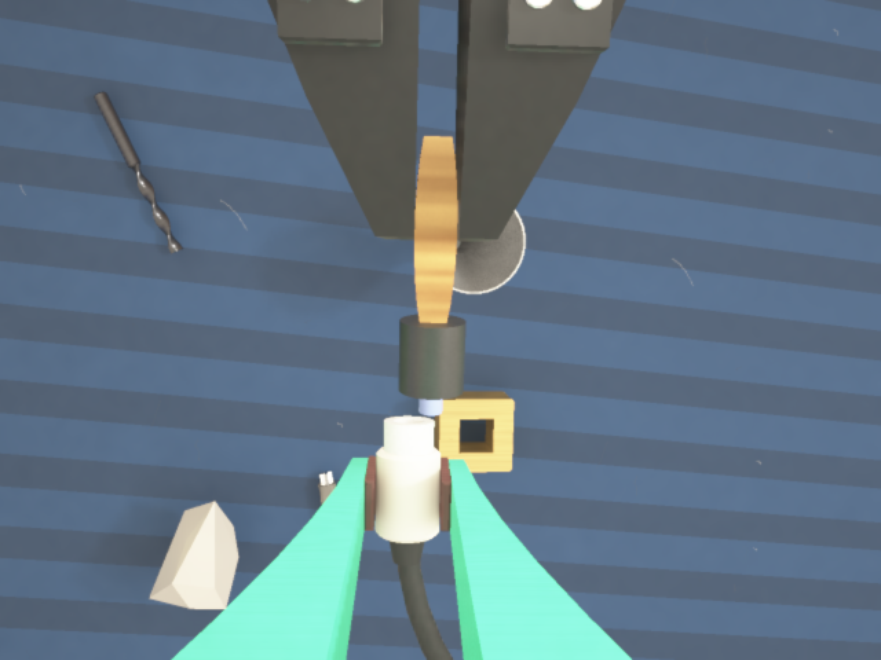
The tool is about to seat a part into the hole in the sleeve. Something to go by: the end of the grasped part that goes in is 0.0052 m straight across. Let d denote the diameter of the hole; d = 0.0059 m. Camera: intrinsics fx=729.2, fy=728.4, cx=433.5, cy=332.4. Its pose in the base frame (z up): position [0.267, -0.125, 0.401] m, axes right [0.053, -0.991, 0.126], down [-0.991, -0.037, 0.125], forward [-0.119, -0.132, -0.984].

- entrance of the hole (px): (409, 420)
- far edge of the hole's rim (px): (409, 418)
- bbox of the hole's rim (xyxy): [395, 418, 423, 423]
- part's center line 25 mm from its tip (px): (433, 300)
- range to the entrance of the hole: 15.4 cm
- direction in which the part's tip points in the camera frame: [-0.03, 0.97, 0.23]
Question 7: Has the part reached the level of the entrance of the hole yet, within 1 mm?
yes
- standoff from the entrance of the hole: 1 mm
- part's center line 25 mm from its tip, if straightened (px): (432, 298)
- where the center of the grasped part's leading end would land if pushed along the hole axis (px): (430, 414)
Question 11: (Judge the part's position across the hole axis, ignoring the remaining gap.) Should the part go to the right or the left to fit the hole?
It should go to the left.
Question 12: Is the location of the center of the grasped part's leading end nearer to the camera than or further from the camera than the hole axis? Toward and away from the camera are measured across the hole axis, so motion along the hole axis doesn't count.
further
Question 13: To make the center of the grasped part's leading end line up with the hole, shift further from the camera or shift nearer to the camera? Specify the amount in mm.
8 mm nearer
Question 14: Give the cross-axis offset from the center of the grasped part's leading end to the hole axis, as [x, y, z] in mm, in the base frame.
[0.2, 5.4, 7.1]
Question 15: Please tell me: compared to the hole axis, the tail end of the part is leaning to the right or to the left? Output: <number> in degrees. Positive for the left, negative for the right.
0
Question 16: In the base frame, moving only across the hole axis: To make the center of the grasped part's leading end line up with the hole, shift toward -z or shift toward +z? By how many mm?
7 mm +z
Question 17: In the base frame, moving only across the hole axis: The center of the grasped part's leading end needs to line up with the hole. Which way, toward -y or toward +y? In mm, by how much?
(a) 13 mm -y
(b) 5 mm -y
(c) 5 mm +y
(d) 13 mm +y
c
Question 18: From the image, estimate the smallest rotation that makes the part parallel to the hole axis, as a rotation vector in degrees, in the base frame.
[0, 9, -1]
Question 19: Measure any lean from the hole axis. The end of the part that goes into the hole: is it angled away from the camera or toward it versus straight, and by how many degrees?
Away from the camera, 9°
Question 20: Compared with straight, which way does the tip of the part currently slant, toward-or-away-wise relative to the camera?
Away from the camera
